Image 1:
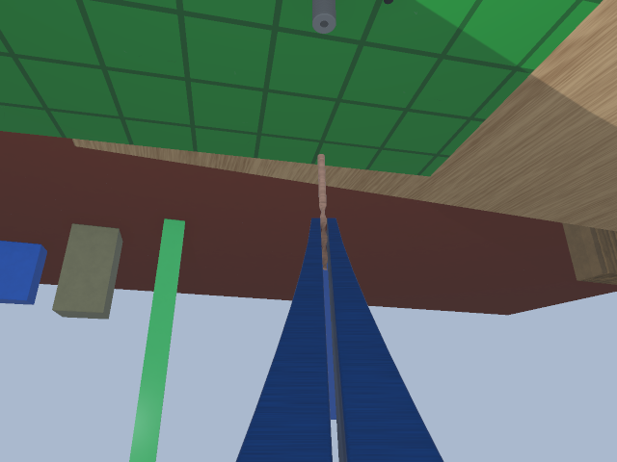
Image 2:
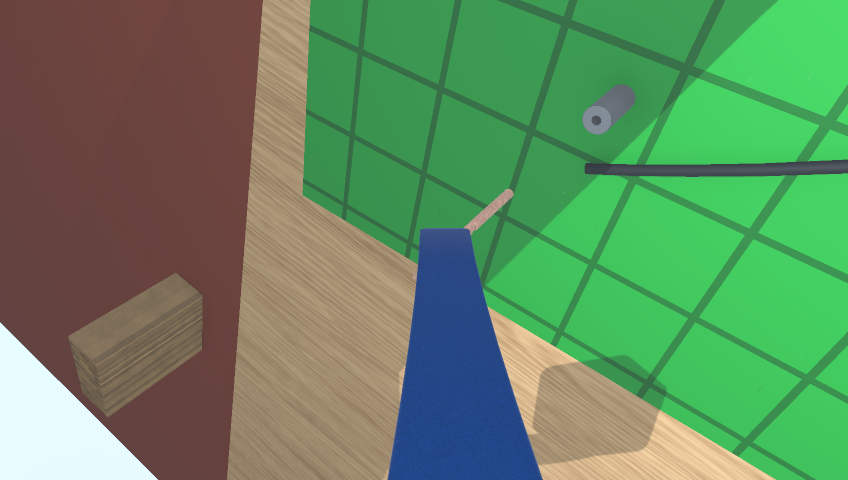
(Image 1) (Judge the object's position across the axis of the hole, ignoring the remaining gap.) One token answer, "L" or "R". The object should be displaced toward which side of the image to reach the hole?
R
